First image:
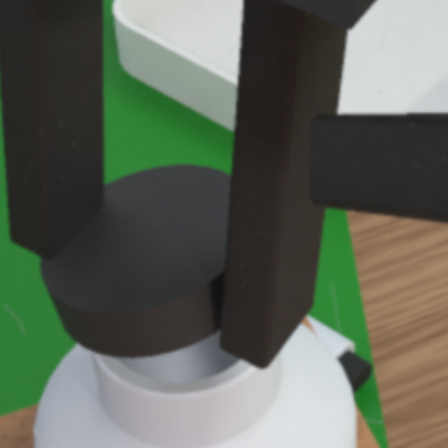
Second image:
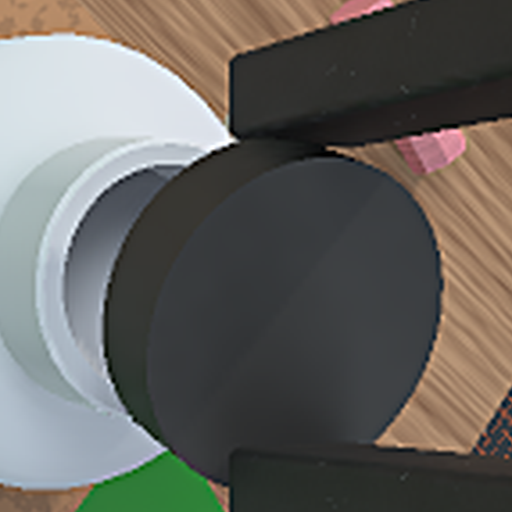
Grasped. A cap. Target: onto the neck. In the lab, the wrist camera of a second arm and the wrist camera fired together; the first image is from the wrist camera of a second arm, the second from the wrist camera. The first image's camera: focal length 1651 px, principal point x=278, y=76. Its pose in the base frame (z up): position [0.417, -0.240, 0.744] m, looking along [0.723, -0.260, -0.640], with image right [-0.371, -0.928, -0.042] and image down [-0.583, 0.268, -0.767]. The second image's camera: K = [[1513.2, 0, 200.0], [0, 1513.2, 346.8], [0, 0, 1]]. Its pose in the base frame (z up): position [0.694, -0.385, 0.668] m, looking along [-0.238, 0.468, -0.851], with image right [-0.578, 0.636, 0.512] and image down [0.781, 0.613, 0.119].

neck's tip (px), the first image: x=183, y=321
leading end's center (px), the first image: x=163, y=280
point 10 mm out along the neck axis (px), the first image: x=179, y=287
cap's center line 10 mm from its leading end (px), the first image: x=149, y=242
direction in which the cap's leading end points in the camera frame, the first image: [0.24, 0.80, 0.55]
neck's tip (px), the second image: x=169, y=283
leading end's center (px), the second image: x=251, y=300
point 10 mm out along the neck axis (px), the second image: x=207, y=289
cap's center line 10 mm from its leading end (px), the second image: x=294, y=326
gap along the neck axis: 15 mm
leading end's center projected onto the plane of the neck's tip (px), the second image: x=191, y=290
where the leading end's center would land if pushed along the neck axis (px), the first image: x=170, y=331

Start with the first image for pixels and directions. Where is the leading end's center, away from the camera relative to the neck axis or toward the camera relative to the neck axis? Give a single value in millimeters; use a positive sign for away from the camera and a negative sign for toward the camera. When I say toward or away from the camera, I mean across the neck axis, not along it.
-2

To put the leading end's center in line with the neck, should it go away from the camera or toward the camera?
away

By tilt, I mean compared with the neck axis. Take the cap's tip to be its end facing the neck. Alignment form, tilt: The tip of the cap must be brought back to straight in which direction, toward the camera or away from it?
The tip must be brought back 7° away from the camera.

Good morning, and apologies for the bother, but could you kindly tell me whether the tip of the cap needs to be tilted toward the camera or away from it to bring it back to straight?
Away

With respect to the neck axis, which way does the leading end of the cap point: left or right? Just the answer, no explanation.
right

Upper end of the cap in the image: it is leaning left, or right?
left

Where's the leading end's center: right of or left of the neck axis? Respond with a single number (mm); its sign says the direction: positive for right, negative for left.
-3

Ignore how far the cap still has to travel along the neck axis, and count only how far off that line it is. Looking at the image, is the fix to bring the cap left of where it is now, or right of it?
The fix is to bring it right.

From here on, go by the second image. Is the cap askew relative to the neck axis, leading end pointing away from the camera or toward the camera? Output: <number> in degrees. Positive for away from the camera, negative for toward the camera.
-3
